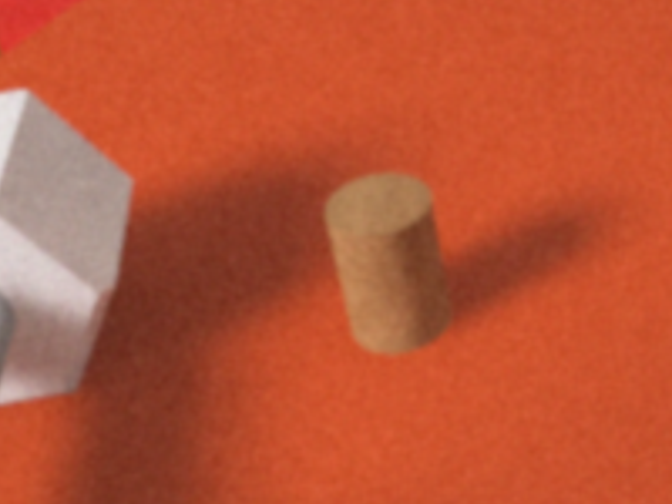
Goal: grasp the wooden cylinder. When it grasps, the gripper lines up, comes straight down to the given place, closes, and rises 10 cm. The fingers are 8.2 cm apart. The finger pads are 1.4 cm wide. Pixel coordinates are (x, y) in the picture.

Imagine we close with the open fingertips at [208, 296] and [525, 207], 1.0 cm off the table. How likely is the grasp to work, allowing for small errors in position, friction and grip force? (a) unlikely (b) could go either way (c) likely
b
